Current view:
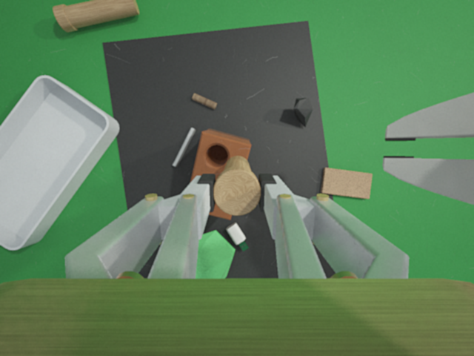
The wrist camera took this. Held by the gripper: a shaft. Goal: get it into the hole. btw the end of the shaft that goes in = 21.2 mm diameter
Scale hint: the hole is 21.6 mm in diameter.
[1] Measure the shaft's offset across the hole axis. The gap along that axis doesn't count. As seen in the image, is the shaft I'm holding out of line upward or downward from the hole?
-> downward
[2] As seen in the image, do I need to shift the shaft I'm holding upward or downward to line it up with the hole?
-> upward
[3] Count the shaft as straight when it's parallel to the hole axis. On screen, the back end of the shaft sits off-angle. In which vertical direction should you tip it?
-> Down
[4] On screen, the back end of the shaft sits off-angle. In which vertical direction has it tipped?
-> Up
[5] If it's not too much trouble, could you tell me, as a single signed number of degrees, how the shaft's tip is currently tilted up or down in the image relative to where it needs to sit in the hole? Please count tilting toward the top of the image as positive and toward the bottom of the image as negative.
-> -2°
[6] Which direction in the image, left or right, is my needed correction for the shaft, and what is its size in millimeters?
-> Left, 19.8 mm
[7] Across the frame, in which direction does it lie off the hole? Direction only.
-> right
